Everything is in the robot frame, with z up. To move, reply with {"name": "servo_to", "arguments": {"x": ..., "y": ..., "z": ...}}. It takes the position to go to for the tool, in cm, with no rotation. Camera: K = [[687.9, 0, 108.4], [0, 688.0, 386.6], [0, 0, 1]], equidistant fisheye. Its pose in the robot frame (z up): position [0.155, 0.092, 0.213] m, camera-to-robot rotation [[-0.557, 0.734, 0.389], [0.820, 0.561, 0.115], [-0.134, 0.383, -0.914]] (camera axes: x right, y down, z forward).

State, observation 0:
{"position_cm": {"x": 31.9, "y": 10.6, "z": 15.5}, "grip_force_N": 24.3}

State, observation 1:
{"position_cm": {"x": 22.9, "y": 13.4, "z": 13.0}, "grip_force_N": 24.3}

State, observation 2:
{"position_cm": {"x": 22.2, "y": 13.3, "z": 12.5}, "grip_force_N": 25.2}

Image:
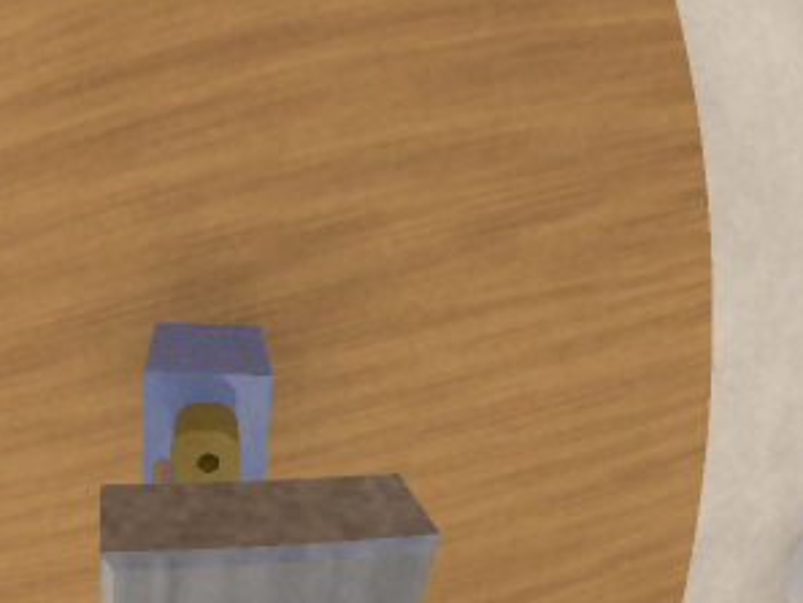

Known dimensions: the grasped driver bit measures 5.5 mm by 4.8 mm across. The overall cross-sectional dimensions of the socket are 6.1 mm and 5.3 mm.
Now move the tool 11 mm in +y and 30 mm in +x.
{"name": "servo_to", "arguments": {"x": 25.2, "y": 14.4, "z": 12.5}}

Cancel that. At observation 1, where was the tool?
{"x": 22.9, "y": 13.4, "z": 13.0}

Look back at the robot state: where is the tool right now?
{"x": 22.2, "y": 13.3, "z": 12.5}
